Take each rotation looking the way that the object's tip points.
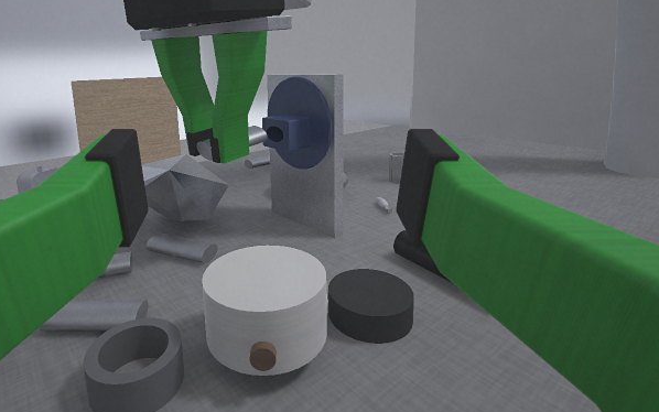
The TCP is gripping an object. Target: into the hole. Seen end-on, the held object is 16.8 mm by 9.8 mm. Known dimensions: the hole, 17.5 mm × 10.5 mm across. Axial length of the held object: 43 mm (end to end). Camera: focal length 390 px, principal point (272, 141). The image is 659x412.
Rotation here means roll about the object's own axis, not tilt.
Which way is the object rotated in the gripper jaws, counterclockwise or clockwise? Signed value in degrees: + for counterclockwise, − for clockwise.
-13
